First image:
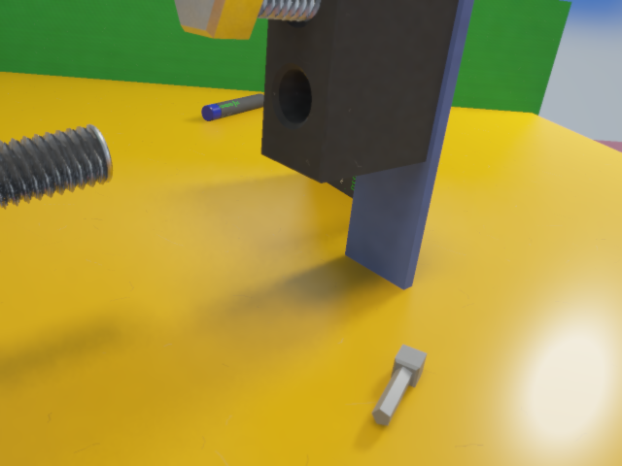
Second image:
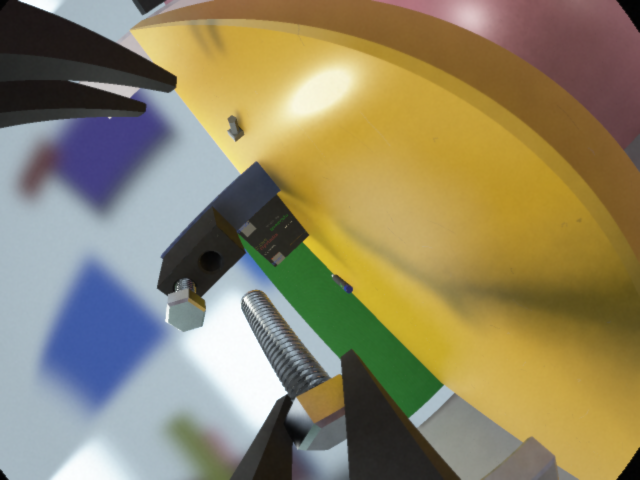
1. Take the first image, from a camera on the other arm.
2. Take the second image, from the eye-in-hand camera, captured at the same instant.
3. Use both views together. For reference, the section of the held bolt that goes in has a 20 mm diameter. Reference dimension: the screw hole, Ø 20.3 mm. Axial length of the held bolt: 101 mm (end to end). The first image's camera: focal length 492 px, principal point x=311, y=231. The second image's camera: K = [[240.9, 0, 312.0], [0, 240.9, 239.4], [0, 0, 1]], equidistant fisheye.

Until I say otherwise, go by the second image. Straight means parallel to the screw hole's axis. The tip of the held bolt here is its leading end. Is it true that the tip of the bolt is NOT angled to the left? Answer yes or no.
no

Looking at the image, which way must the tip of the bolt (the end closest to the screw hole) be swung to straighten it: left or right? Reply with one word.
right

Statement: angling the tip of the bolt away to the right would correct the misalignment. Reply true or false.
true

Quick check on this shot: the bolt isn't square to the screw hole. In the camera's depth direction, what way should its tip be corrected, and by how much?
Toward the camera, 4°

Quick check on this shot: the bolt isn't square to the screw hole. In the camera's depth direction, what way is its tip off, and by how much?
Away from the camera, 4°

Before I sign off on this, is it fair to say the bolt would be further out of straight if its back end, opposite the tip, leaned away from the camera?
No

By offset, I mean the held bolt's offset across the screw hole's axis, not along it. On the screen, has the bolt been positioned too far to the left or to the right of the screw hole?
It has been positioned too far to the right.

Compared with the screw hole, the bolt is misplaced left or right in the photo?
Right

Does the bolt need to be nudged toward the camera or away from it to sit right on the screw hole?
Toward it

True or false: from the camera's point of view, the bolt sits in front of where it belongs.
False
